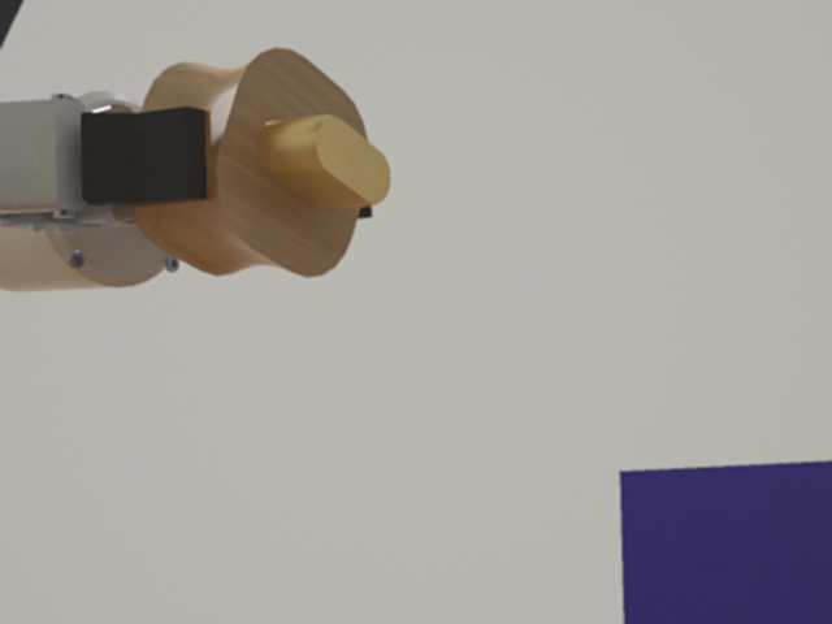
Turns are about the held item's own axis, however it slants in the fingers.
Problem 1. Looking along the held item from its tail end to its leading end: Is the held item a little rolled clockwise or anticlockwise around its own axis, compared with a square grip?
Anticlockwise
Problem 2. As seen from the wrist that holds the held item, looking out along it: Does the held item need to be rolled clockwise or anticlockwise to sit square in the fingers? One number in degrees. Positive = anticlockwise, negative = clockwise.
-20
